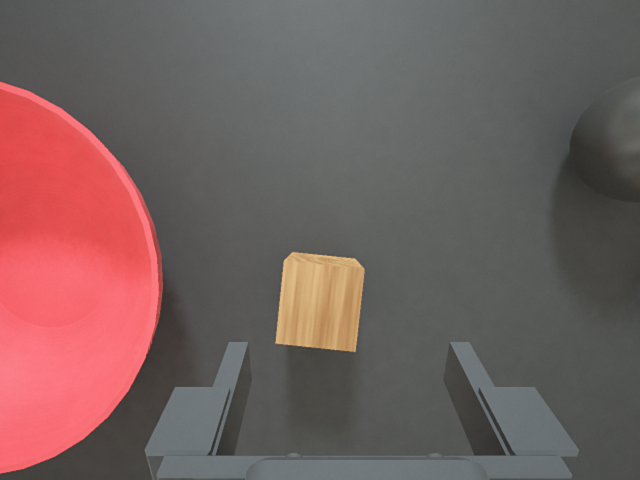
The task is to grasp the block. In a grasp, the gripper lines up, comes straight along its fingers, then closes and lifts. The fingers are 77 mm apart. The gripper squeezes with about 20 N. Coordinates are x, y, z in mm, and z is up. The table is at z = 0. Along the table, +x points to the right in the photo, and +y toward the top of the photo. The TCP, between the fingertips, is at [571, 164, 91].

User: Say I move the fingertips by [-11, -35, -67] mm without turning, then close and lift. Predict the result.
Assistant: The fingers miss it, and close on air.

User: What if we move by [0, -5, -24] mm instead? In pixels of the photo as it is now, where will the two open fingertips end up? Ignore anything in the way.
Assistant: [261, 349] and [427, 349]

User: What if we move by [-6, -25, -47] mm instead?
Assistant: [256, 371] and [402, 371]

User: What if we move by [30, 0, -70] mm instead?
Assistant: [325, 314] and [456, 314]

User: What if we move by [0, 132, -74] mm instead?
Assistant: [273, 88] and [406, 87]

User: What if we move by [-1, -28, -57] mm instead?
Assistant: [270, 369] and [408, 369]

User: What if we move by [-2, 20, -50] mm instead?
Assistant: [265, 287] and [411, 286]

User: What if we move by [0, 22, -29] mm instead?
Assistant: [262, 291] and [425, 290]

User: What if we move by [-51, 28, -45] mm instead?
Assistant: [169, 272] and [318, 272]
